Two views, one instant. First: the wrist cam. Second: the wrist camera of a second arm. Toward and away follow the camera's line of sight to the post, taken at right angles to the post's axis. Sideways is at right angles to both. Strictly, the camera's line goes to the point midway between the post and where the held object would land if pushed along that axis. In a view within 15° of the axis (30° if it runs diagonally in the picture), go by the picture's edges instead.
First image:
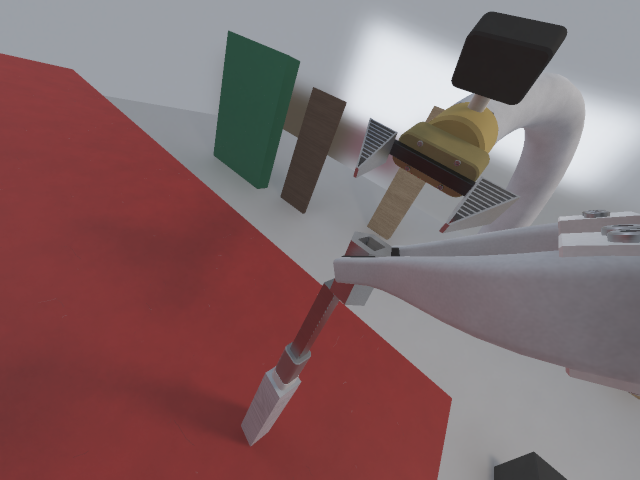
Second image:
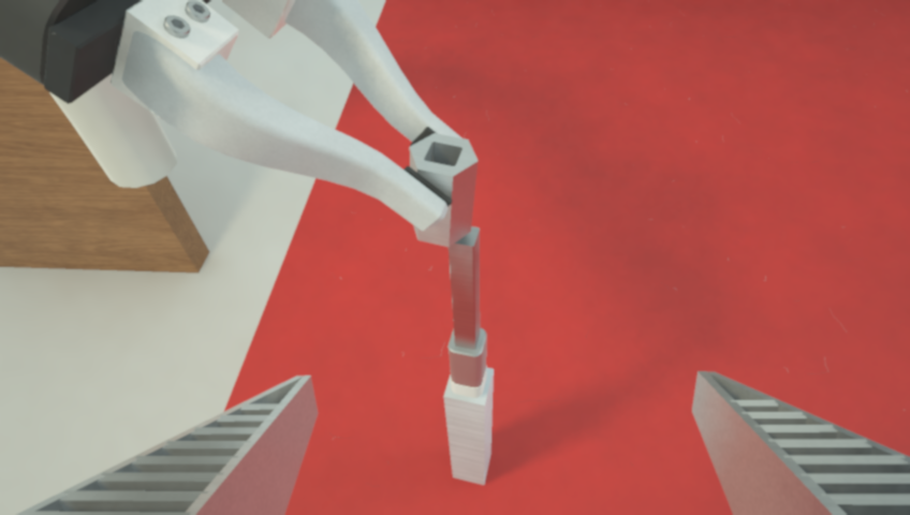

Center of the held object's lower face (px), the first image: (348, 292)
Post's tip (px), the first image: (335, 286)
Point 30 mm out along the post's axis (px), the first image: (359, 243)
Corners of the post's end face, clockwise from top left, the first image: (323, 282), (335, 277), (346, 289), (335, 295)
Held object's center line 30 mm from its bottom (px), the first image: (371, 244)
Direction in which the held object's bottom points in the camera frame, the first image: [-0.29, 0.83, 0.47]
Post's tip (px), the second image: (463, 234)
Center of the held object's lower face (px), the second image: (440, 225)
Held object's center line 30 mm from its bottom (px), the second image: (443, 155)
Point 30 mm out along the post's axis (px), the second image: (461, 166)
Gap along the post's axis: 3.6 mm
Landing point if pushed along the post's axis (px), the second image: (441, 232)
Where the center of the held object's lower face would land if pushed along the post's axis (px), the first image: (345, 296)
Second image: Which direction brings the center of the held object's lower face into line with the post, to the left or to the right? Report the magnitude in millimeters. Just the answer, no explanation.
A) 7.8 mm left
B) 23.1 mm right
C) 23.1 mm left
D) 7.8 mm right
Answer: D
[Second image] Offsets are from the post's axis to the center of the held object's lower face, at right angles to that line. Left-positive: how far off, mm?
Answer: 7.8 mm
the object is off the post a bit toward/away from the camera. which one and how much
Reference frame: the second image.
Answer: away, 1.8 mm
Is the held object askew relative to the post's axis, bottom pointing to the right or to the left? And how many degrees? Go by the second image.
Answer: Left, 5°
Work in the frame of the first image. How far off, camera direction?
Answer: 2.6 mm too close to the camera.
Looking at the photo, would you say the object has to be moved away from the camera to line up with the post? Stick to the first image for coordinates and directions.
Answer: Yes
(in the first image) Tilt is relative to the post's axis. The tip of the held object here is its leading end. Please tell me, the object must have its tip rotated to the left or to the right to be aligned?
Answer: To the left.
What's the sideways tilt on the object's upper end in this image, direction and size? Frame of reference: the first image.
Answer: Left, 5°
